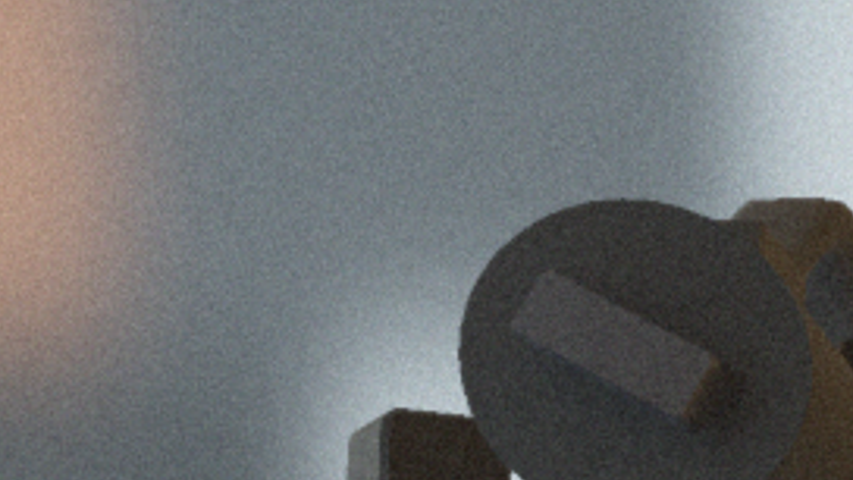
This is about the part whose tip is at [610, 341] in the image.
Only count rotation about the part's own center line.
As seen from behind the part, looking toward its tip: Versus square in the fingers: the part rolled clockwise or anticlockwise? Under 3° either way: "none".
anticlockwise
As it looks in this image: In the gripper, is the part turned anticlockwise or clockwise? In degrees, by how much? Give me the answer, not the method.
26.0° clockwise
